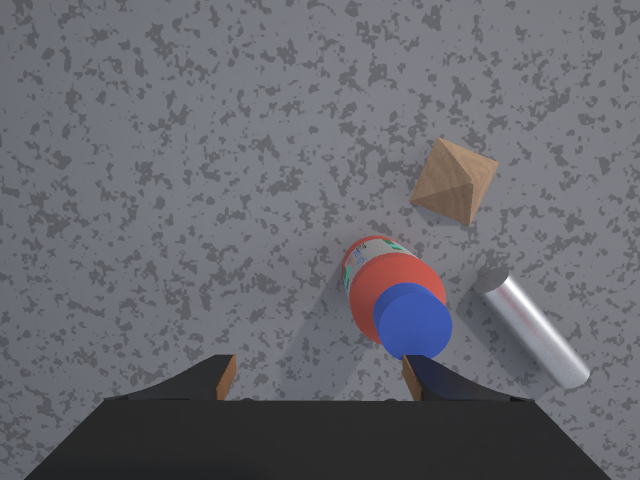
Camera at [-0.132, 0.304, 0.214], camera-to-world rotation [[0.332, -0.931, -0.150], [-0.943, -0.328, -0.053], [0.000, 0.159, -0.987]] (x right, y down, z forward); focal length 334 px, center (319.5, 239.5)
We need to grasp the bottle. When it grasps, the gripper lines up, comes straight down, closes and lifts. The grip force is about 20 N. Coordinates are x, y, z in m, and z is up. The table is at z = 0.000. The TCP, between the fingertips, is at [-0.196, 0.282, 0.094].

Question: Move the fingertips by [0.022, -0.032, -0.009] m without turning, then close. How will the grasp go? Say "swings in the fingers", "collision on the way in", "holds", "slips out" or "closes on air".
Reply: holds
